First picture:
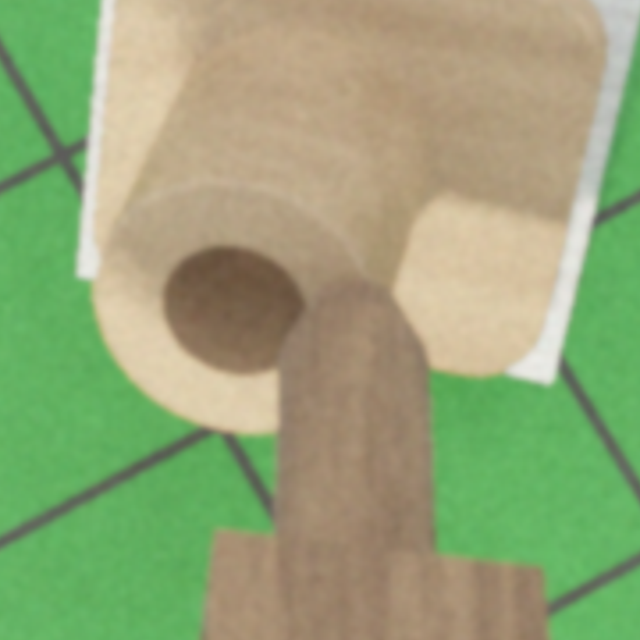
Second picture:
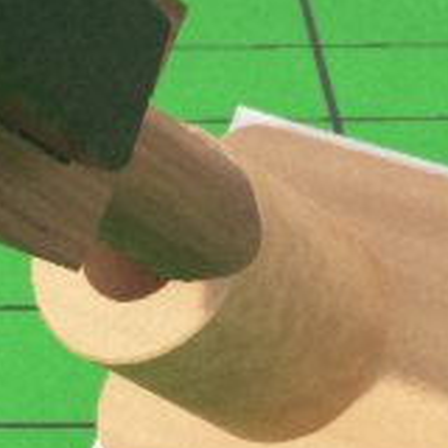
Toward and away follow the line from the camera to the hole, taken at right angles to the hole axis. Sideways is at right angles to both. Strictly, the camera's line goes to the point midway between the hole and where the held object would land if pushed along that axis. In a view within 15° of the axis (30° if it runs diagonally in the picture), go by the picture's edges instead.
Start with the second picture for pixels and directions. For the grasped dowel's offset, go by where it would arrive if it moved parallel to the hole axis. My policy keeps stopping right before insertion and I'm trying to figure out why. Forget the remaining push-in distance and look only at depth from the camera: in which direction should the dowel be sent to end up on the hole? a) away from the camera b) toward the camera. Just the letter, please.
a
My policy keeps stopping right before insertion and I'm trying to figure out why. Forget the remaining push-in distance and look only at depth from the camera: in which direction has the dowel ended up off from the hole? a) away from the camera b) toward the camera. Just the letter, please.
b
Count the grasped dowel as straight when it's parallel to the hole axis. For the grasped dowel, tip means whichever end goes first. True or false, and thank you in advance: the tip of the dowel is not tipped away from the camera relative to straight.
False
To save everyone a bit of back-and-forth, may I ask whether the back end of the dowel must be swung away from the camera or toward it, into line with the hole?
Away
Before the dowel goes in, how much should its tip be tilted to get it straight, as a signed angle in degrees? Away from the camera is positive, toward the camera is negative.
-10°
